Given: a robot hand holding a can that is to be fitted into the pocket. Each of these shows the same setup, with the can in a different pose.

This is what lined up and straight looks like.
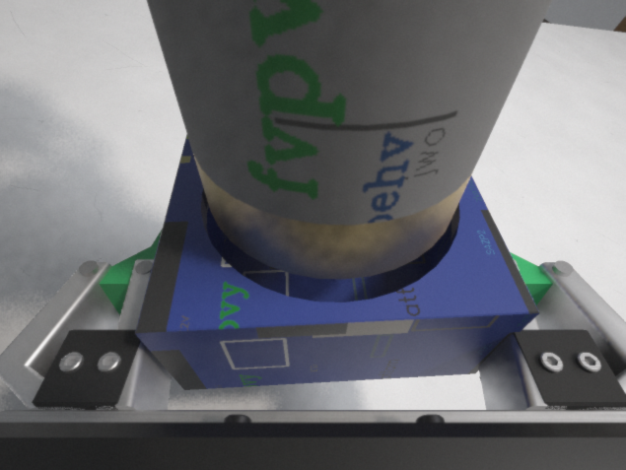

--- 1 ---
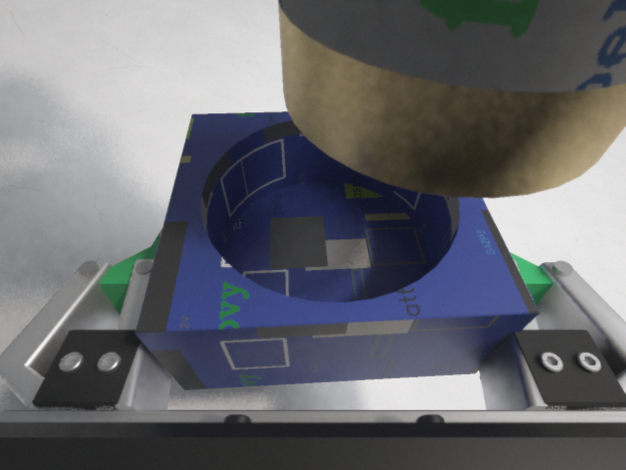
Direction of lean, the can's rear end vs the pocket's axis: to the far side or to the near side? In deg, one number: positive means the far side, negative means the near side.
0
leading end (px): (434, 97)
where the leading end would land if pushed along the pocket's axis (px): (406, 192)

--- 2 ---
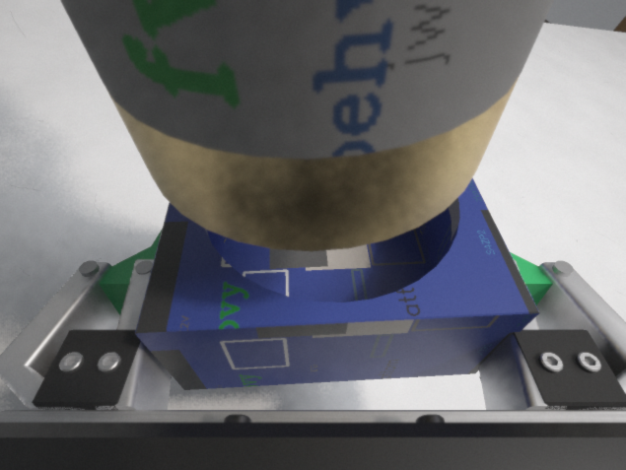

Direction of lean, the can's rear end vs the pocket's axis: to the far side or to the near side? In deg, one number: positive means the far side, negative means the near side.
-2
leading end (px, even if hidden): (312, 126)
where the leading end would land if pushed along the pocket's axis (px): (311, 214)

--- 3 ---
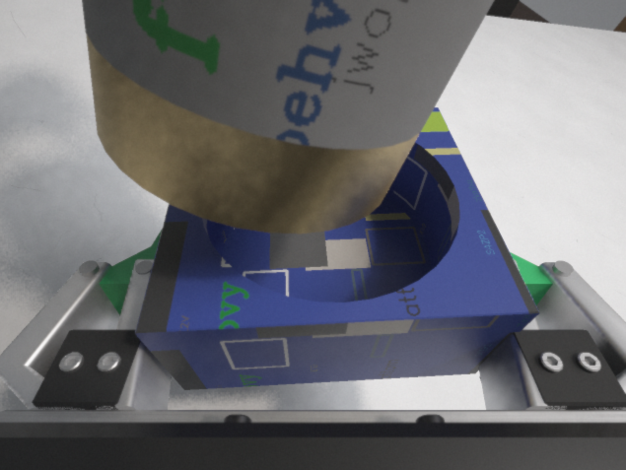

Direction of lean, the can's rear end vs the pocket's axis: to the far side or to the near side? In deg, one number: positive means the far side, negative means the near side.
6
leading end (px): (256, 139)
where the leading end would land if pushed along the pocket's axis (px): (264, 196)

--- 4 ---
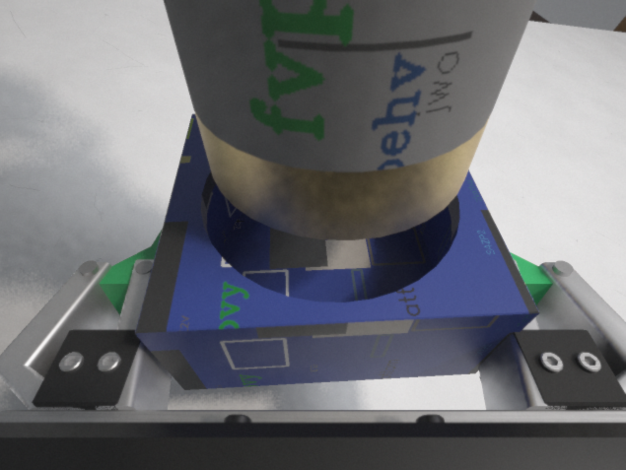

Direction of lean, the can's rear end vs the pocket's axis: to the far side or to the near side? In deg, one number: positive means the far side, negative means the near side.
2
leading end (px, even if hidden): (336, 150)
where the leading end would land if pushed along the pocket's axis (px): (334, 179)

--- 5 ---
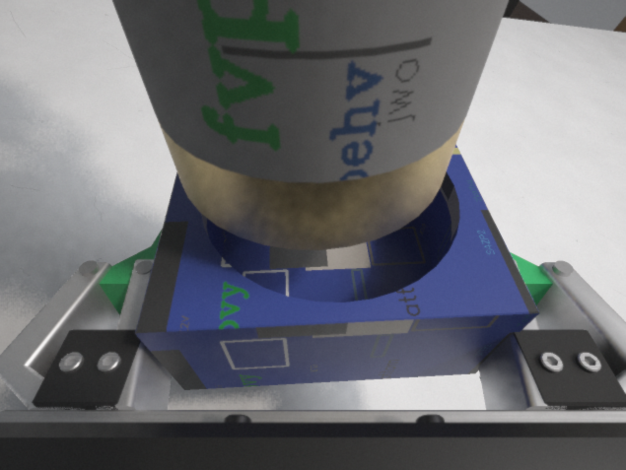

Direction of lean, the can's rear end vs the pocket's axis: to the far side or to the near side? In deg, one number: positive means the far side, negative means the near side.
0
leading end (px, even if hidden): (311, 153)
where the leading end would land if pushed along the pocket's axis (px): (311, 186)

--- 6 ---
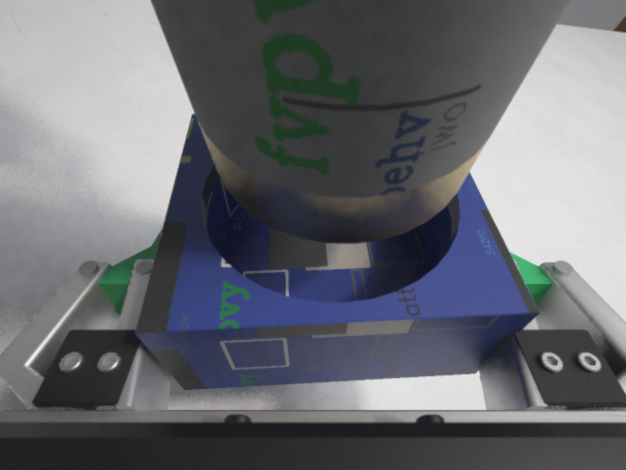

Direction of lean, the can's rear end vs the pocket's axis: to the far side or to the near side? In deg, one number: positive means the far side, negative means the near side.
-11
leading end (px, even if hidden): (339, 135)
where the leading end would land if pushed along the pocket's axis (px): (336, 175)

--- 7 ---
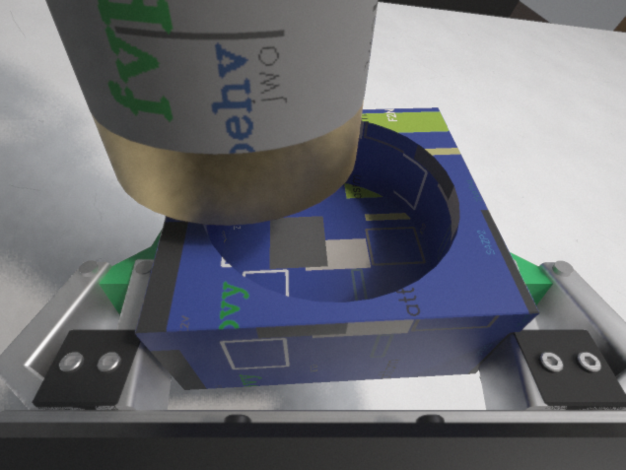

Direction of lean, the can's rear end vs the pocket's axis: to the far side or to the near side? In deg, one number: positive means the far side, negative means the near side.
7
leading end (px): (240, 153)
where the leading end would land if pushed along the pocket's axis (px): (243, 165)
